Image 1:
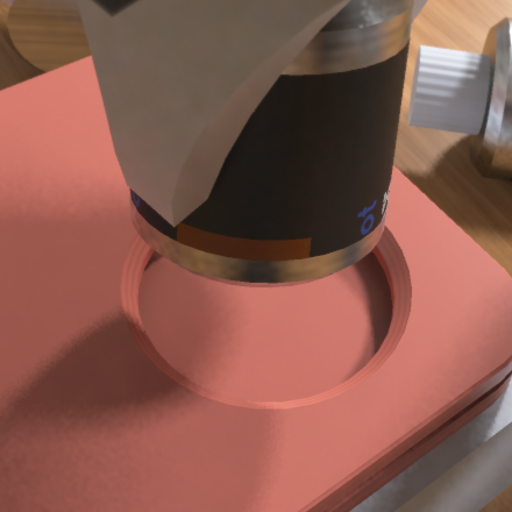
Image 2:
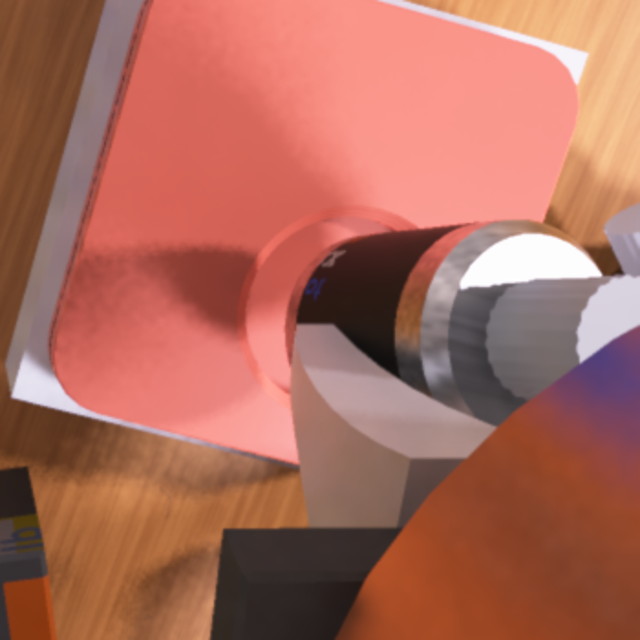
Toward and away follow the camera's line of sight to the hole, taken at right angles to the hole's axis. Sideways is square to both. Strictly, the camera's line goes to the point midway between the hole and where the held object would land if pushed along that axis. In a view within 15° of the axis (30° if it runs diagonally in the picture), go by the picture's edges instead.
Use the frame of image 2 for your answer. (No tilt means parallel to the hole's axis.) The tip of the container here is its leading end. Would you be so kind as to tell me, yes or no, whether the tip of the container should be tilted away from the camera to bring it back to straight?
Yes

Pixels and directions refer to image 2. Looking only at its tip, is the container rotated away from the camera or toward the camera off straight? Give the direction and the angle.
Toward the camera, 8°

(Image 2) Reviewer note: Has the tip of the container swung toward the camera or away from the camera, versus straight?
The tip has swung 8° toward the camera.

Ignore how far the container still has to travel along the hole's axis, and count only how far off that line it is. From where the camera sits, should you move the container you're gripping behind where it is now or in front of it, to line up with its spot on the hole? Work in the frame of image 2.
Behind

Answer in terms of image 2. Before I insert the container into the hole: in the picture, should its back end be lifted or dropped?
Dropped
